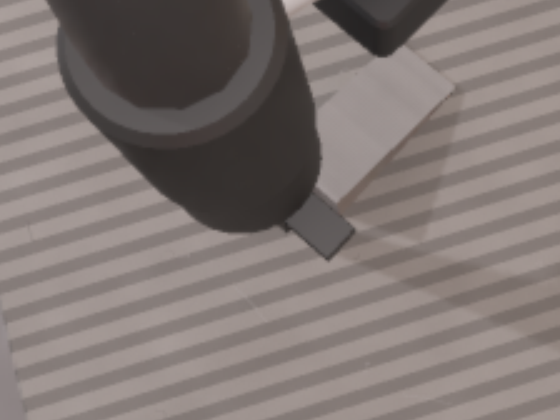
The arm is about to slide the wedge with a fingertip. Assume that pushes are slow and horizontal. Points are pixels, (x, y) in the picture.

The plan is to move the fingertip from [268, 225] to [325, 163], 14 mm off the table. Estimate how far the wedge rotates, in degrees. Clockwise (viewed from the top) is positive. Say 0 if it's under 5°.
0
